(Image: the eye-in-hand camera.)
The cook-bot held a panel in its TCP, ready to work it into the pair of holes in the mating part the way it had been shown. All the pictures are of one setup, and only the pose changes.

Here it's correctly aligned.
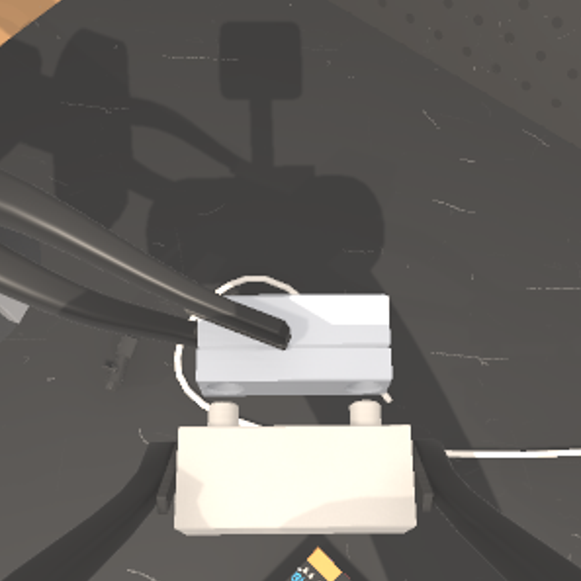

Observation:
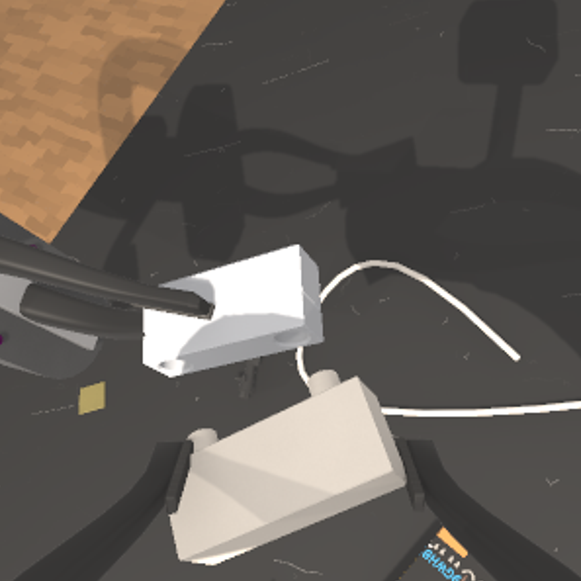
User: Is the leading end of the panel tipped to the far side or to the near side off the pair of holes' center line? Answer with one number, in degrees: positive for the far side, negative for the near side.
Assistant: 9
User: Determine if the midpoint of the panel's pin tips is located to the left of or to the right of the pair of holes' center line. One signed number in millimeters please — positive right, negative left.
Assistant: 7.7
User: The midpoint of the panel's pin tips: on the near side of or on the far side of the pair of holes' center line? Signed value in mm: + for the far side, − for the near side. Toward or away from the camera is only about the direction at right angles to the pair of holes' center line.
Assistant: -3.9
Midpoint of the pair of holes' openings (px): [231, 353]

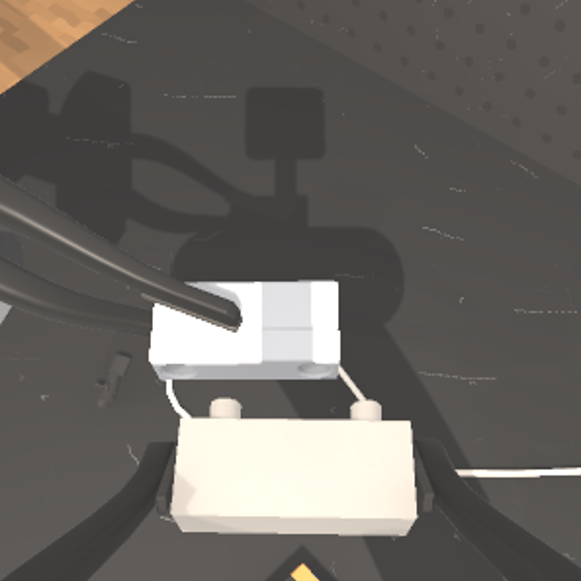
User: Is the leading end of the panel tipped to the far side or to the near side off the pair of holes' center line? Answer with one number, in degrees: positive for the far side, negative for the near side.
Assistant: 5
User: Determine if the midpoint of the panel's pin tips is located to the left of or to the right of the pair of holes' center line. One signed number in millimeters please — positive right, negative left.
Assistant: 14.4
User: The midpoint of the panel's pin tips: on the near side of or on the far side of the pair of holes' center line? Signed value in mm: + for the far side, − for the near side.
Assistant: -1.5
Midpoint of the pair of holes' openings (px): [246, 370]

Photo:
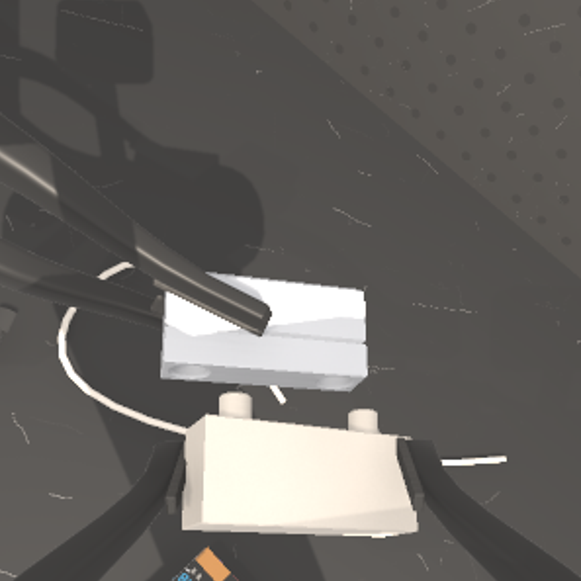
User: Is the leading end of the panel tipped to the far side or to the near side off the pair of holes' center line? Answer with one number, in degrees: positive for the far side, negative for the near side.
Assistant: 0
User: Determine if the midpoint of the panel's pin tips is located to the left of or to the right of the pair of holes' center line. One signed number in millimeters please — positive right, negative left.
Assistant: 10.4
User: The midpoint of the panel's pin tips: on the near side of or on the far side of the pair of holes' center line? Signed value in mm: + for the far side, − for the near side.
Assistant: 10.2
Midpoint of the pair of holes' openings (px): [264, 377]

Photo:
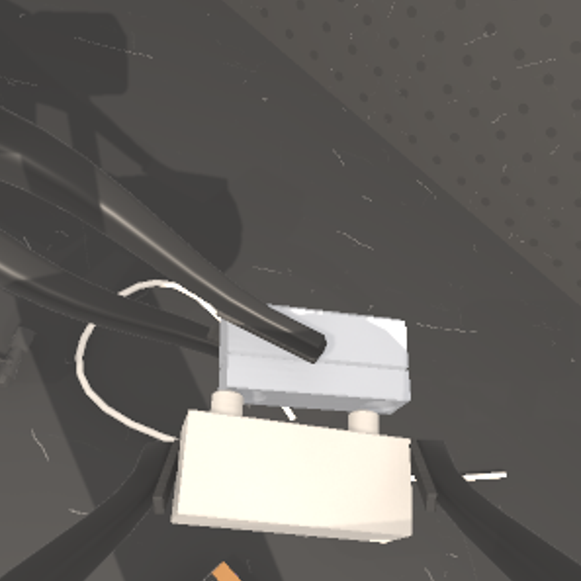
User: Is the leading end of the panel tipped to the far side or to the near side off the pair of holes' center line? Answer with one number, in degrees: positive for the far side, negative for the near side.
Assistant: 1
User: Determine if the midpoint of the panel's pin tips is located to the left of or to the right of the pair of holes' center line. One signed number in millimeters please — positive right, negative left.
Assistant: -5.0
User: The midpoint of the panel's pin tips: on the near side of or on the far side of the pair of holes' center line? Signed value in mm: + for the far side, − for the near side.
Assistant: -3.4
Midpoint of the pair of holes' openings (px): [315, 401]

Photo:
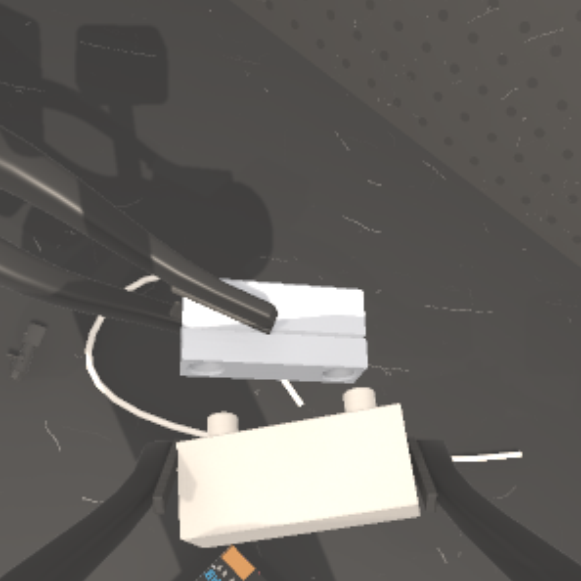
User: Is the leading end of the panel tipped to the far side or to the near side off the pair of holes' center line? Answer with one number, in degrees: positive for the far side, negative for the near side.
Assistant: 4
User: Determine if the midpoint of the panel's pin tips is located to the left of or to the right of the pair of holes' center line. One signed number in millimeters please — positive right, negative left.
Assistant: 4.2
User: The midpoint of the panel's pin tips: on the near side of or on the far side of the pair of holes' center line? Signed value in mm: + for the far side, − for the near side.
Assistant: -4.3
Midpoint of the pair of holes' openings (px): [273, 372]
